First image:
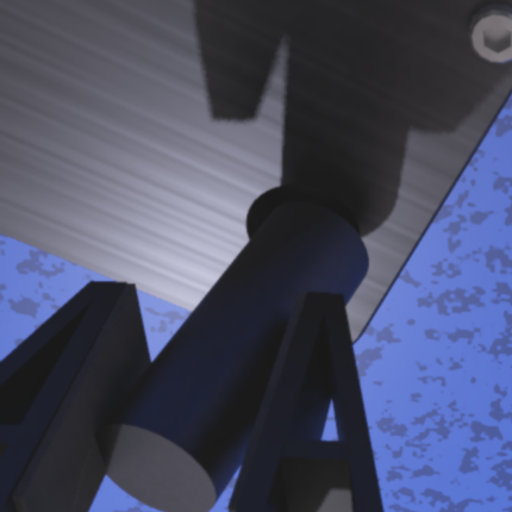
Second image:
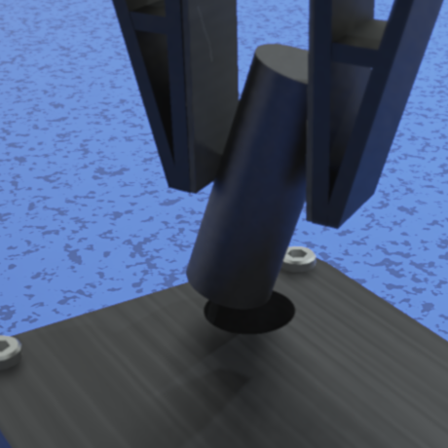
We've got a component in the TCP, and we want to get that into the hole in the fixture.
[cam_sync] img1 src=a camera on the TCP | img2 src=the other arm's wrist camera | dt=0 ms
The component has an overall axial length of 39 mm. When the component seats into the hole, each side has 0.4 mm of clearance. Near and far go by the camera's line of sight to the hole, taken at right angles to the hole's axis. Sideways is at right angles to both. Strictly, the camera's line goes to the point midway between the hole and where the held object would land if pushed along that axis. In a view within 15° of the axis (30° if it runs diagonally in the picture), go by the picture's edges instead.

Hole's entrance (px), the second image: x=249, y=309
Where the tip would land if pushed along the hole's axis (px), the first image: x=324, y=223
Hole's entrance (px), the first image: x=303, y=232
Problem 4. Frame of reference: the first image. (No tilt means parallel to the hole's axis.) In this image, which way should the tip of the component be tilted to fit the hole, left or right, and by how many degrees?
Left, 13.9 degrees
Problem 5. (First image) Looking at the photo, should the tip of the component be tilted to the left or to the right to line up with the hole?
To the left.
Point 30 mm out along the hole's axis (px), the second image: x=250, y=140
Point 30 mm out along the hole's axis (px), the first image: x=253, y=384
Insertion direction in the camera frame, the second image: [-0.02, 0.91, 0.40]
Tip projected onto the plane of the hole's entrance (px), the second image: x=229, y=309
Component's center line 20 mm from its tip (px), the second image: x=264, y=177
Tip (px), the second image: x=228, y=281
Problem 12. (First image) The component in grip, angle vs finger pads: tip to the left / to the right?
Right
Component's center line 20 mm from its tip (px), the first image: x=242, y=350
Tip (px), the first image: x=317, y=246
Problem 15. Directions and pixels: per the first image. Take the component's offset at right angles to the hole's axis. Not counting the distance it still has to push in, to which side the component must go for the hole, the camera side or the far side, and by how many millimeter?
To the far side, 2 mm.
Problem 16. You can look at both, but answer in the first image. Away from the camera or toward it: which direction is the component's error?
Toward the camera.
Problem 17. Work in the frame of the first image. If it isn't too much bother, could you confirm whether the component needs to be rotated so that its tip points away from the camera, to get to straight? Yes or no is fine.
Yes
